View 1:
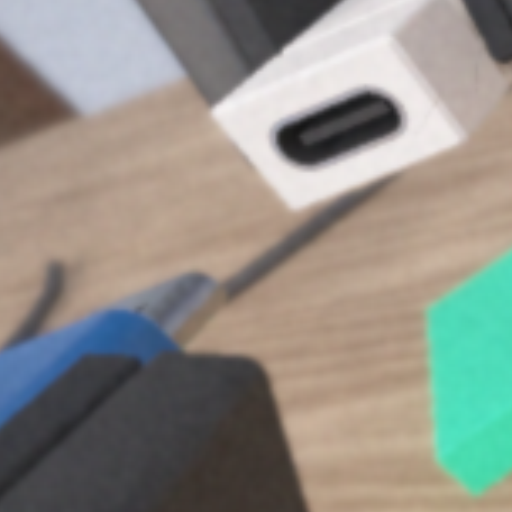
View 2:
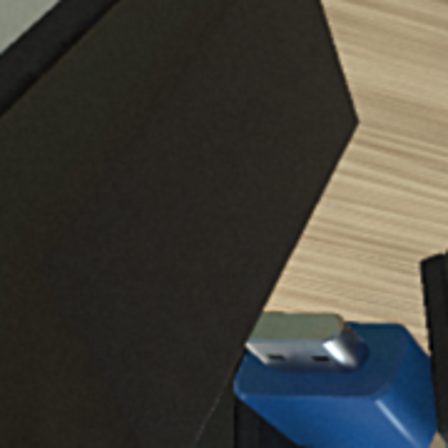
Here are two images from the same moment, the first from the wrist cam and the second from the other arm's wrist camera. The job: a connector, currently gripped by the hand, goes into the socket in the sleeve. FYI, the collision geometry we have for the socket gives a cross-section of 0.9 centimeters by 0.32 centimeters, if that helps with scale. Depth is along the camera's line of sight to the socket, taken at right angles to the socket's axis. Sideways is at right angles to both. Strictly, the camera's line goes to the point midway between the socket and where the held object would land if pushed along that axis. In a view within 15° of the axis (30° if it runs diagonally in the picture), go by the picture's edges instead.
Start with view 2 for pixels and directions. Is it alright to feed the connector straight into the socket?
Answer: Yes. It's lined up and straight, so slide it straight in.
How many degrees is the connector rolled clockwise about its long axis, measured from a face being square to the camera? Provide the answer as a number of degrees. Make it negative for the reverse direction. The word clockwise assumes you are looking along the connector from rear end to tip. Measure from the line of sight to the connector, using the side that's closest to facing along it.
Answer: 34
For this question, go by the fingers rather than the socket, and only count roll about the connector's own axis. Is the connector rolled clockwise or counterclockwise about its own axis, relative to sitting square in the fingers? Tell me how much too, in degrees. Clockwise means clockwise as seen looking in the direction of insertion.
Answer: 25° counterclockwise
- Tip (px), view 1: (159, 306)
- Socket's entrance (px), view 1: (338, 128)
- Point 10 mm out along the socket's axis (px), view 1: (259, 207)
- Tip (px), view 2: (289, 326)
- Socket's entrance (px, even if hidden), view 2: (176, 212)
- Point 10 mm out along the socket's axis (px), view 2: (237, 274)
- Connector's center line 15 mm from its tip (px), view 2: (352, 389)
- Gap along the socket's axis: 20.2 mm
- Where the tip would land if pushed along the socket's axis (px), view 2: (176, 212)
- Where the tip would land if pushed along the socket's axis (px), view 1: (338, 128)
